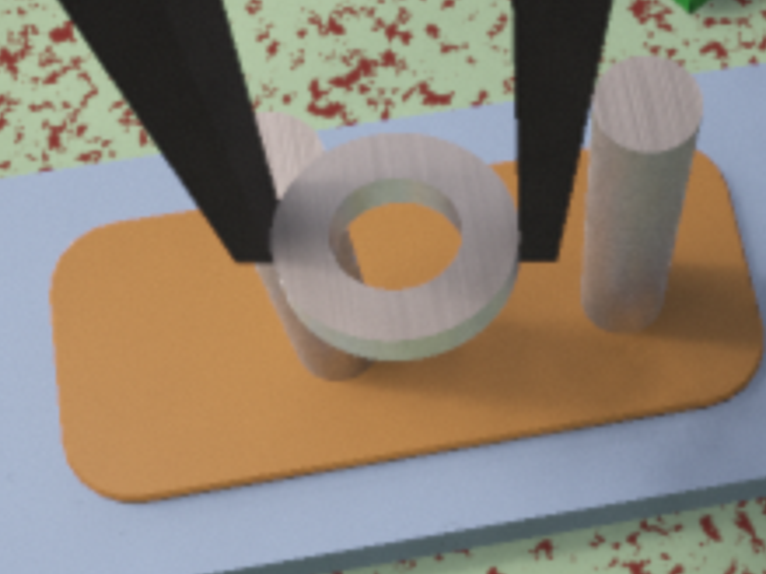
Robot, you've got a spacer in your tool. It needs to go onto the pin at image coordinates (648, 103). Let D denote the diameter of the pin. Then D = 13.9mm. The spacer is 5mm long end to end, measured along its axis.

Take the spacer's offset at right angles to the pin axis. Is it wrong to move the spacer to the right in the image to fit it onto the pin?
No

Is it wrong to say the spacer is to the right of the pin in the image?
Yes

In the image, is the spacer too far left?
Yes

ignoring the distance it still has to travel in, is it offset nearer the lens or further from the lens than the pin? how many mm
nearer the lens, 23.1 mm

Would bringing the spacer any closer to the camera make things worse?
Yes

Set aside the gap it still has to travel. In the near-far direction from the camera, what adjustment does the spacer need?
Move it farther from the camera.

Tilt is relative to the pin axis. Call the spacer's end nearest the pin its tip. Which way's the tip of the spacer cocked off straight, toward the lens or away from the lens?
Toward

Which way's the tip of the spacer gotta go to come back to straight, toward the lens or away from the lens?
Away
